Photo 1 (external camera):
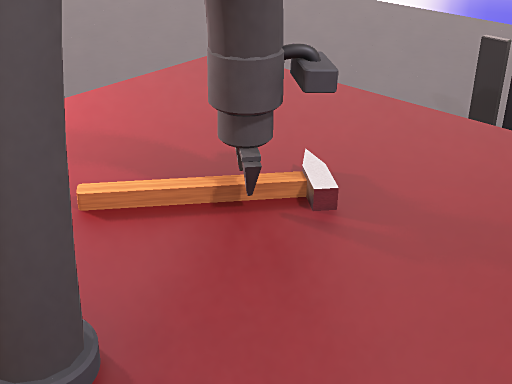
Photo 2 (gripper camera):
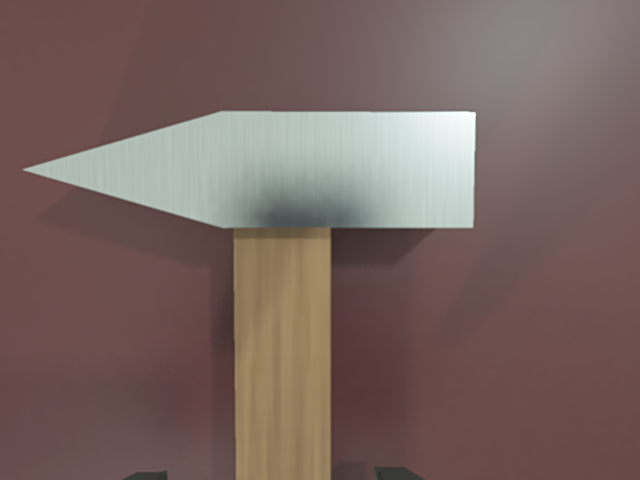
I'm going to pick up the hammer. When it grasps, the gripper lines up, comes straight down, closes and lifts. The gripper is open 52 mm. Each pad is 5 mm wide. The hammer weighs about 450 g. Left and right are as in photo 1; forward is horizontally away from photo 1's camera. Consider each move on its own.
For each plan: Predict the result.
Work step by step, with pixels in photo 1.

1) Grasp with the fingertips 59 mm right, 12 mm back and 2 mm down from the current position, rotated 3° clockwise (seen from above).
Open fingertips: (297, 177) and (305, 200)
Their height above the table: 13 mm
Way in: a finger hits the hammer at (295, 172).
Answer: A finger hits the hammer on the way in.

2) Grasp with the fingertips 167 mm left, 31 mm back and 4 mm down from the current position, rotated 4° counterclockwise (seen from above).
Open fingertips: (80, 185) and (81, 209)
Their height above the table: 11 mm
Way in: clear.
The fingers overlap it by 8 mm from their tips.
Width at the pads: 22 mm
Once gripped, the pads press on it head-on.
Weight: about 450 g
Center of mass: (300, 183), 228 mm horizontally from the middle of where it's gripped
That's more twist than the pads can resist.
Answer: It swings in the fingers, since they grip too far from its center of mass.

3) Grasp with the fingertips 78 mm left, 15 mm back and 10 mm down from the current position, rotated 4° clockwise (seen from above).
Open fingertips: (170, 184) and (169, 208)
Their height above the table: 5 mm
Way in: clear.
The fingers overlap it by 14 mm from their tips.
Width at the pads: 22 mm
Once gripped, the pads press on it head-on.
Weight: about 450 g
Center of mass: (300, 183), 138 mm horizontally from the middle of where it's gripped
That's more twist than the pads can resist.
Answer: It swings in the fingers, since they grip too far from its center of mass.

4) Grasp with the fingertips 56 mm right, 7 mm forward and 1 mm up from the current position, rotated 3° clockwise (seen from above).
Open fingertips: (293, 167) and (301, 189)
Their height above the table: 16 mm
Way in: clear.
The fingers overlap it by 3 mm from their tips.
Width at the pads: 22 mm
Once gripped, the pads press on it head-on.
Weight: about 450 g
Center of mass: (300, 183), 4 mm horizontally from the middle of where it's gripped
The pads can hold that.
Answer: It's held firmly, and lifts cleanly.

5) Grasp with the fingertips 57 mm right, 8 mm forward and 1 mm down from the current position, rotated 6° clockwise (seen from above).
Open fingertips: (296, 168) and (301, 190)
Their height above the table: 14 mm
Way in: clear.
The fingers overlap it by 5 mm from their tips.
Width at the pads: 22 mm
Once gripped, the pads press on it about 5° from head-on.
Weight: about 450 g
Center of mass: (300, 183), 2 mm horizontally from the middle of where it's gripped
The pads can hold that.
Answer: It's held firmly, and lifts cleanly.
